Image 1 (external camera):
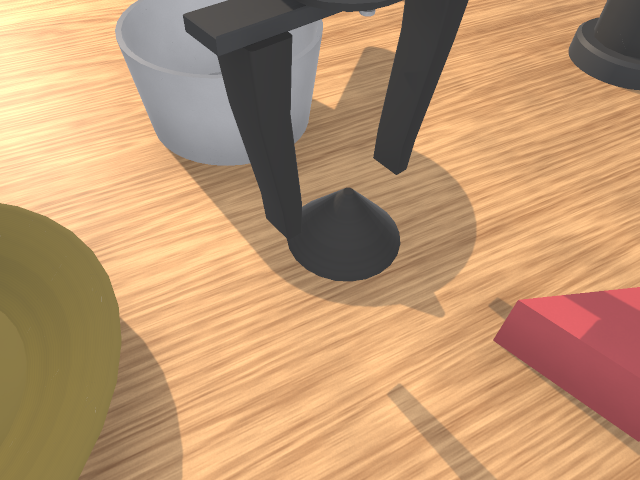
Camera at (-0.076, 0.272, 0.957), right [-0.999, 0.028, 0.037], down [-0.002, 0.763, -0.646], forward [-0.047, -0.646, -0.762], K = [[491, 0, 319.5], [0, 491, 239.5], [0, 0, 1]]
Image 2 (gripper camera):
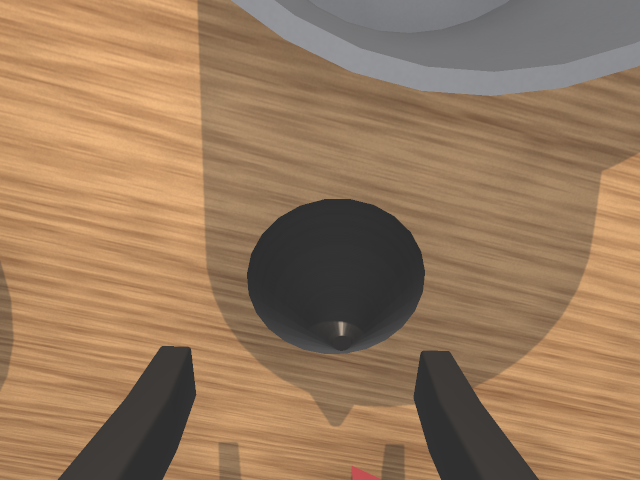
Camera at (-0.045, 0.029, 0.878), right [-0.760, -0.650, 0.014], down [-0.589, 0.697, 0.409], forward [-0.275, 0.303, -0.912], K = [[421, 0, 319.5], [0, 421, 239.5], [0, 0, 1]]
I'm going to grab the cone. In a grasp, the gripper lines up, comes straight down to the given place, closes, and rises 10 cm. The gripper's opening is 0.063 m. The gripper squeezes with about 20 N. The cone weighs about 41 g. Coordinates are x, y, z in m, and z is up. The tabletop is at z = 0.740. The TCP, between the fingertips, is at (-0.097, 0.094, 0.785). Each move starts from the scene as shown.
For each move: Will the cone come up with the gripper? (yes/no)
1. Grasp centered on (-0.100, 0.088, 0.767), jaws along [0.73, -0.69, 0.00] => no
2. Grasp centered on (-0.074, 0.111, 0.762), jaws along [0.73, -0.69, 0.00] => no
